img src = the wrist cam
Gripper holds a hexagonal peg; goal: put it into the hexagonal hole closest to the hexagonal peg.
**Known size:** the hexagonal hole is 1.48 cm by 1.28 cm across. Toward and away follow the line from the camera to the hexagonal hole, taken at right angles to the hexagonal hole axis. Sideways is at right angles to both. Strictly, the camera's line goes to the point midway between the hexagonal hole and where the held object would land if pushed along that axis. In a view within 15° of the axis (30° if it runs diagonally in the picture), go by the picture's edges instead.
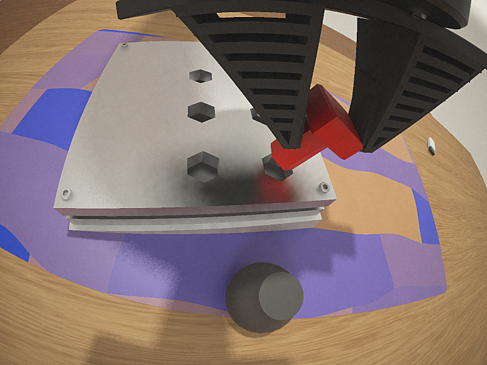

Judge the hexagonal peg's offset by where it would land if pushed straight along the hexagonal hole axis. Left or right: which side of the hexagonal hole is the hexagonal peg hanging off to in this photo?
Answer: left

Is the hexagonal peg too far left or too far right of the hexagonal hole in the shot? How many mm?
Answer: Left, 0.9 mm

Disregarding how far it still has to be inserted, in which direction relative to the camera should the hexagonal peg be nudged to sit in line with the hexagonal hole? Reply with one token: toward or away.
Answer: toward

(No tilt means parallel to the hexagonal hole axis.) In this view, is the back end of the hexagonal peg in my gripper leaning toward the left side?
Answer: No

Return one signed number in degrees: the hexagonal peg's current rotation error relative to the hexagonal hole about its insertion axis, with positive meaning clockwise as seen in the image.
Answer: 10

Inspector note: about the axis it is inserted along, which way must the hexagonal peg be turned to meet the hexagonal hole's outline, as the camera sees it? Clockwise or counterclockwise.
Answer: counterclockwise

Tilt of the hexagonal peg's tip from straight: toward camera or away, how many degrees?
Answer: Toward, 17°

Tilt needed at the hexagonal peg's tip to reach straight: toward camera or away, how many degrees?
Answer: Away, 17°

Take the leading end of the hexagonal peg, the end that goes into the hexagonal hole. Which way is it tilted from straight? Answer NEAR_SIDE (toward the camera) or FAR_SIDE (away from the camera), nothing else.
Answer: NEAR_SIDE
